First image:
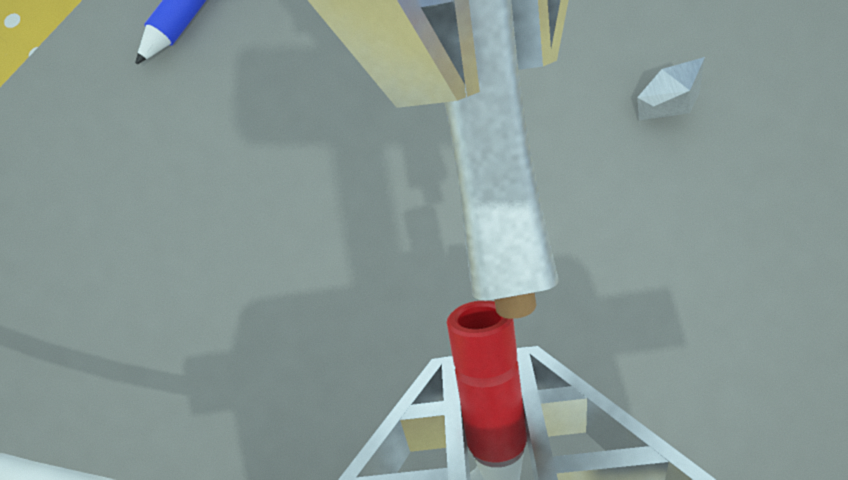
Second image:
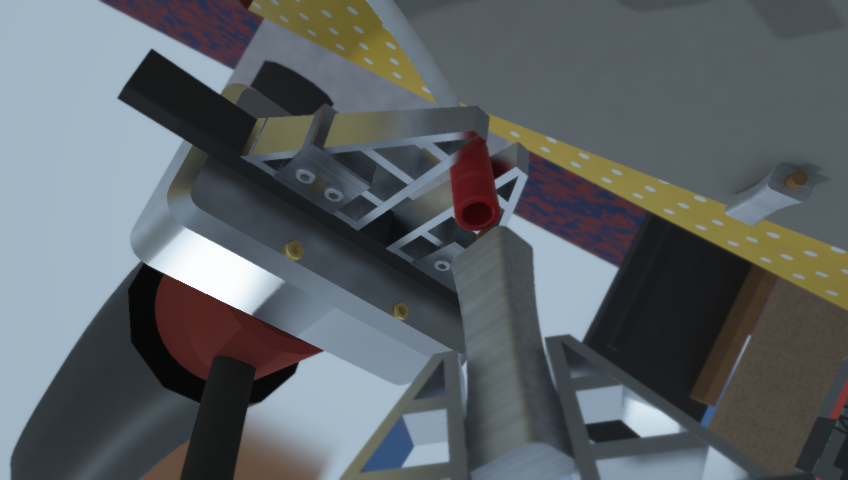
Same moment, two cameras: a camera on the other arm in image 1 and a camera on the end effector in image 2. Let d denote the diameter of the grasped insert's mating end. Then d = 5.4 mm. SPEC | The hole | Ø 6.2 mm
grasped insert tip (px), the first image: [516, 308]
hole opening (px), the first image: [479, 315]
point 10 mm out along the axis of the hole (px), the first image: [470, 251]
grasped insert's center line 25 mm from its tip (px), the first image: [485, 127]
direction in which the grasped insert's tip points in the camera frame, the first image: [0.21, 0.90, 0.38]
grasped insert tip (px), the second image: [488, 237]
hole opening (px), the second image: [477, 215]
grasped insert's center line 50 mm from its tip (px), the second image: [520, 469]
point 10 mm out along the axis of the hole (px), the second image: [482, 249]
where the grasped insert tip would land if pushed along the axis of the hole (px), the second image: [488, 232]
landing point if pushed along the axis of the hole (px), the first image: [517, 318]
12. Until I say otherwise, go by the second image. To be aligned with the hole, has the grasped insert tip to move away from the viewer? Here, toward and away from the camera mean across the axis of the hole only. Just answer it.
no
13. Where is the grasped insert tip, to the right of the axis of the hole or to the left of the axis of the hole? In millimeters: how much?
right, 2 mm
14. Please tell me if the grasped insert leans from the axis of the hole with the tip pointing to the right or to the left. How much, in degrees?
right, 1°
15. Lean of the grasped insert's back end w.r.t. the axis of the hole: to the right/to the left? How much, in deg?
left, 1°
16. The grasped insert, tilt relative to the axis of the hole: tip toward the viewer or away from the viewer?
away
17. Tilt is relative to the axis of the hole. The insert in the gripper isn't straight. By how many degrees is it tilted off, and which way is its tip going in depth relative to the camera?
3°, tip away from the camera
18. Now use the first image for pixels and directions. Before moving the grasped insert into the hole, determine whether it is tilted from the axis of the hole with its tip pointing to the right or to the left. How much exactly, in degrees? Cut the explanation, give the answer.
right, 3°
